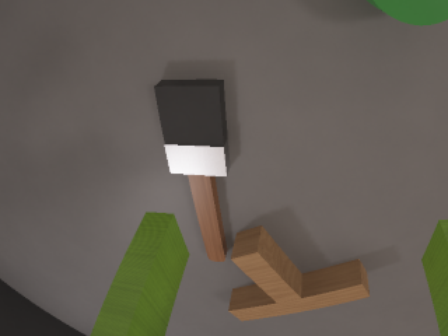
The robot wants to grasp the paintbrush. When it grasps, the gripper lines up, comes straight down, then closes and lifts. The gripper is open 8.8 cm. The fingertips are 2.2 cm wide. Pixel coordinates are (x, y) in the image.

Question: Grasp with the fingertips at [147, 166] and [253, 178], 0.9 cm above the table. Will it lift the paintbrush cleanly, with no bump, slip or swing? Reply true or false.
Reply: true
